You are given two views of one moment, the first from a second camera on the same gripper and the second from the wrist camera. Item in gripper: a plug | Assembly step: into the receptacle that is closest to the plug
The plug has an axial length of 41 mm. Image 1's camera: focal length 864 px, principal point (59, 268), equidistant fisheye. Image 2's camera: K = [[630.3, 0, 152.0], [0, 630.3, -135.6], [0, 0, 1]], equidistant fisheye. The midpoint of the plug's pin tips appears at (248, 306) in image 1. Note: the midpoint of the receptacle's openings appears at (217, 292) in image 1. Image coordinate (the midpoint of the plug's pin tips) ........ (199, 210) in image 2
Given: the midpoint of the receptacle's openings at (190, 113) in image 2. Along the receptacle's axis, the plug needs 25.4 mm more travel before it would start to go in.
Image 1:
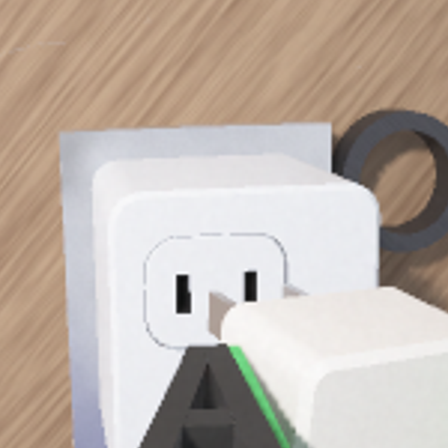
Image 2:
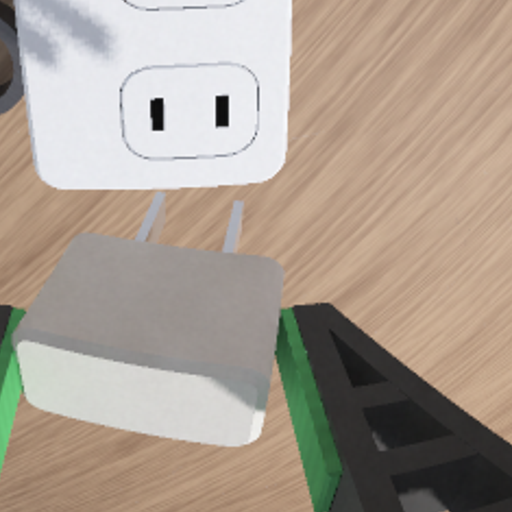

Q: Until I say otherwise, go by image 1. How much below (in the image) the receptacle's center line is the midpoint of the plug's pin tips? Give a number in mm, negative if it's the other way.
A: -4.7

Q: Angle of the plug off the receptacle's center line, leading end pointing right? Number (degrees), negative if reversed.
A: -14
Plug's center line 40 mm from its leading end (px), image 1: (401, 410)
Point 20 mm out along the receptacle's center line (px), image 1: (241, 324)
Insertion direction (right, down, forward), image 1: [-0.02, -0.24, 0.97]
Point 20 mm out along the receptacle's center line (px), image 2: (197, 170)
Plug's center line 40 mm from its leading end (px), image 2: (135, 394)
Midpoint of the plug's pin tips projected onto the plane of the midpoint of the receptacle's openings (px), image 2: (190, 133)
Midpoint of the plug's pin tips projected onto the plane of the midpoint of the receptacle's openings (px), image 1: (216, 267)

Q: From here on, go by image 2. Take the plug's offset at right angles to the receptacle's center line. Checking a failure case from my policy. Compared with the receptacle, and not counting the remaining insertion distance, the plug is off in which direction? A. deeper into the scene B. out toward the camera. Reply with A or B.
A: A

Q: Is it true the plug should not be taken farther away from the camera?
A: Yes

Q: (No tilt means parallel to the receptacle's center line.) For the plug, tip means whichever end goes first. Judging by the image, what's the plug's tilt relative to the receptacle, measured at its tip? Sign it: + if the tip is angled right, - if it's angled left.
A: 14°

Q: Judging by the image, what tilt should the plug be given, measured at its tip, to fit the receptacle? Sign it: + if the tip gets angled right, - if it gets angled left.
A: -14°
